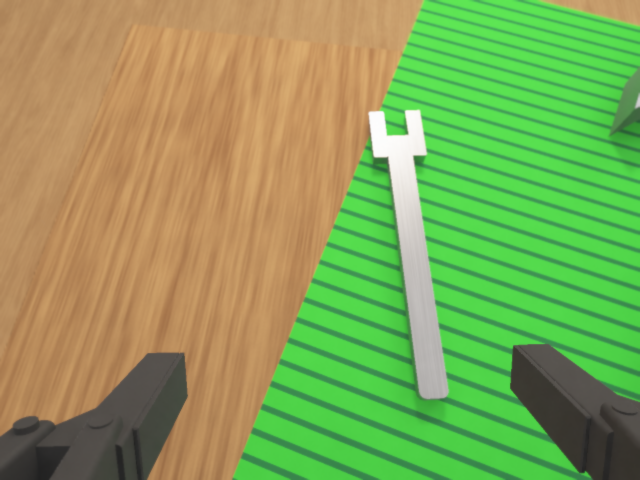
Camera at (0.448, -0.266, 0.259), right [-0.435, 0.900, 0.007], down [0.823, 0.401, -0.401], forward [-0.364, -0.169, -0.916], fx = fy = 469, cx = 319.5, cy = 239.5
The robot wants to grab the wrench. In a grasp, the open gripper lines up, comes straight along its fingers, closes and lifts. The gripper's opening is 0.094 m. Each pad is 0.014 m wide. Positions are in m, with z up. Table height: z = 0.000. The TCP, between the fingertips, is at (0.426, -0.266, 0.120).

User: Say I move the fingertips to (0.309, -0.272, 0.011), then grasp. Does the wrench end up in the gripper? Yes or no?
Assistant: Yes

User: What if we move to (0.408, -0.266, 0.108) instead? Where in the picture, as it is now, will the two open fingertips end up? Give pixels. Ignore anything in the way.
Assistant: (225, 327) and (513, 321)

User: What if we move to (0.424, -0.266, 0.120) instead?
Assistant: (190, 368) and (512, 360)

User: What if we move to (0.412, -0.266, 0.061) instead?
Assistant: (240, 363) and (466, 357)

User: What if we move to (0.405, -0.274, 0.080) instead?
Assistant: (224, 327) and (467, 322)

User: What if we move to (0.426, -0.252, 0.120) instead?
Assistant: (227, 395) and (556, 387)
